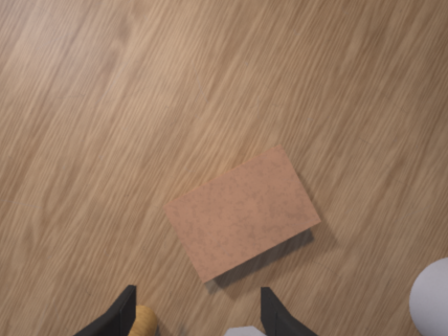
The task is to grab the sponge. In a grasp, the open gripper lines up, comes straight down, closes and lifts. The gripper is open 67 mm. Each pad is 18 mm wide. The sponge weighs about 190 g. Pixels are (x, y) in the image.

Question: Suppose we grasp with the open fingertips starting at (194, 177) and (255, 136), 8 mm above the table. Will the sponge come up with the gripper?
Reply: No
